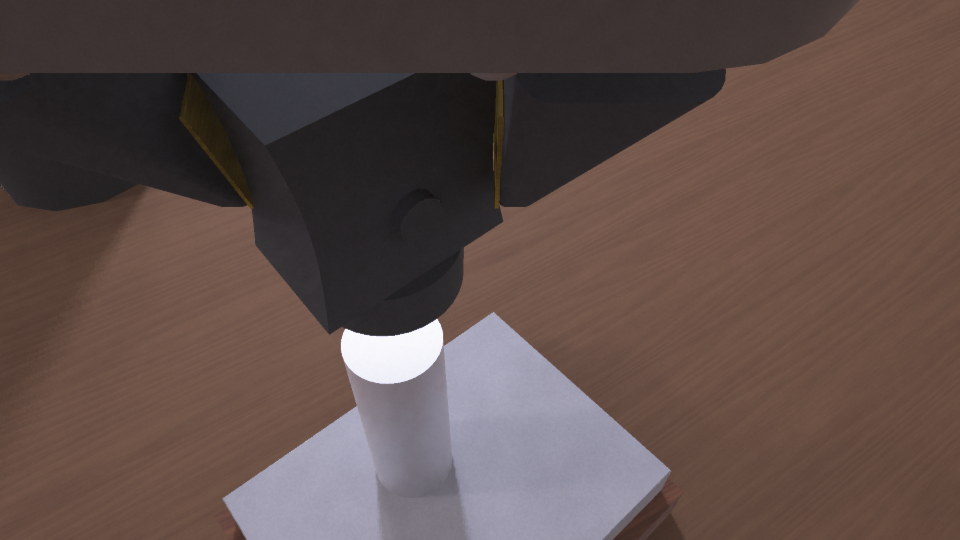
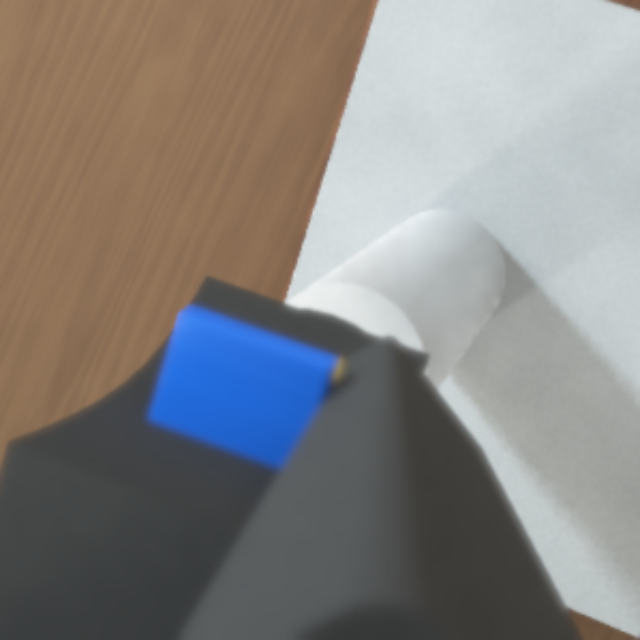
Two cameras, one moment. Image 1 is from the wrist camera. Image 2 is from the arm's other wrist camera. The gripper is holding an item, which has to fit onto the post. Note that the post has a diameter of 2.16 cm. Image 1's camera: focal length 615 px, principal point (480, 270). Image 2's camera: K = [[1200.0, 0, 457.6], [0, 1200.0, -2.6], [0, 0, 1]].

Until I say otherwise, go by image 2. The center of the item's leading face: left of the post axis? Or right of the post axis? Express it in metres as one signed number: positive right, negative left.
0.002
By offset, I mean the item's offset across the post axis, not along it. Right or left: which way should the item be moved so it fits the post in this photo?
left
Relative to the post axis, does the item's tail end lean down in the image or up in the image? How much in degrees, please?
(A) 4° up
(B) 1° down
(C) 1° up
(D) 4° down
D
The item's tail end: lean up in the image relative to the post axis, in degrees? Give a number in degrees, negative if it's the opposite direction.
-4
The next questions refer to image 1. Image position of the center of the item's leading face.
(388, 272)
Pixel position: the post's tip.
(392, 339)
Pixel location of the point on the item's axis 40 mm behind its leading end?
(358, 91)
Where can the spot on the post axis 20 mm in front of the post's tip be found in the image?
(381, 277)
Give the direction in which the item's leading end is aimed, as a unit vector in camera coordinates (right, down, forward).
[-0.02, 0.60, 0.80]
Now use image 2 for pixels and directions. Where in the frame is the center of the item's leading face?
(296, 436)
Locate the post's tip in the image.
(342, 370)
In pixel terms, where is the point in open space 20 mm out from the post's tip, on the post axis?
(286, 425)
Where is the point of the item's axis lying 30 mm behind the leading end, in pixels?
(196, 593)
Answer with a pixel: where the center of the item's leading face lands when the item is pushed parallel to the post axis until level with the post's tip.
(359, 372)
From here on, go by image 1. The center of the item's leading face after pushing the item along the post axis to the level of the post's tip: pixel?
(400, 344)
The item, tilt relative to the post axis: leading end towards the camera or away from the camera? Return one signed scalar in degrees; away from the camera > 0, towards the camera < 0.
6
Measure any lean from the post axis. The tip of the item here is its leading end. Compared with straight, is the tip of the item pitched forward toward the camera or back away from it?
The tip is pitched back away from the camera.
